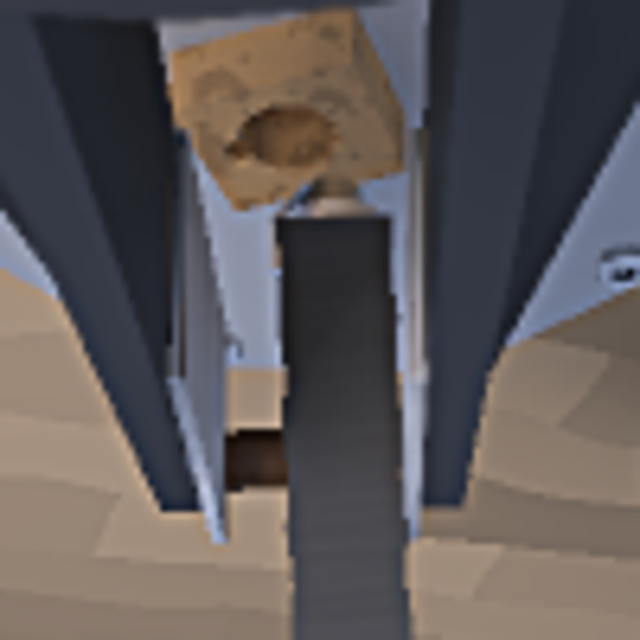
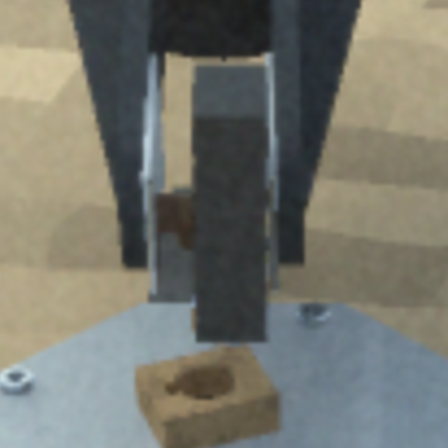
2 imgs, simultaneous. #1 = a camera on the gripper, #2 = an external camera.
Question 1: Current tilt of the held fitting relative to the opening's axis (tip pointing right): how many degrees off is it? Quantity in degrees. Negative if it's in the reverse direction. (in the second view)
-2

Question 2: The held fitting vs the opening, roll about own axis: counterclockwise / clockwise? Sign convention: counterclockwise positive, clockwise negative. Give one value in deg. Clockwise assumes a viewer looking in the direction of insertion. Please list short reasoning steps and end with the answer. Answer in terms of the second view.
Across its tip, its midline runs from (217, 342) to (244, 342)
Matched to the opening, that would run from (218, 345) to (244, 338)
So it's rolled about 19° clockwise
Answer: -19

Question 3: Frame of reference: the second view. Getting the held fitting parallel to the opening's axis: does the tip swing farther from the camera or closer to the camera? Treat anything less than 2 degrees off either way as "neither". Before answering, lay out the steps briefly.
Tip at (231, 342)
50 mm back along its center line: (230, 121)
If it were straight, that would be at (217, 84)
The difference has a component of 30.8 px closer to the camera
At about 2.83 px/mm, that's 30.8 / 2.83 = 10.9 mm
Its back end leans asin(10.9 / 50) = 13° that way, so its tip points farther from the camera
Answer: closer

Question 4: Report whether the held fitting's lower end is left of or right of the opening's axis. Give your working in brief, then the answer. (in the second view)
Tip at (231, 342), opening at (206, 380)
Gap along the axis ≈ 6.8 mm
Pushed straight in, it lands at (232, 374)
Its miss has a component of 27.0 px right
Scale that way ≈ 5.67 px/mm
Offset = 27.0 / 5.67 = 4.8 mm
Answer: right

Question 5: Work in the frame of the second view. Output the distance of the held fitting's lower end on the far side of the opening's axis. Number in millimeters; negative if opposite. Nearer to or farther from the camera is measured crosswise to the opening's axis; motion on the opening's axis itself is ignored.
1.5
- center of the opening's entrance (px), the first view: (290, 142)
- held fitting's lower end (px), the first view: (332, 183)
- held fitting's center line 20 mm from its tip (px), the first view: (340, 362)
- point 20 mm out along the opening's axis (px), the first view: (287, 297)
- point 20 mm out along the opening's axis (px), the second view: (200, 283)
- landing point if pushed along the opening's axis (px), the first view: (332, 131)
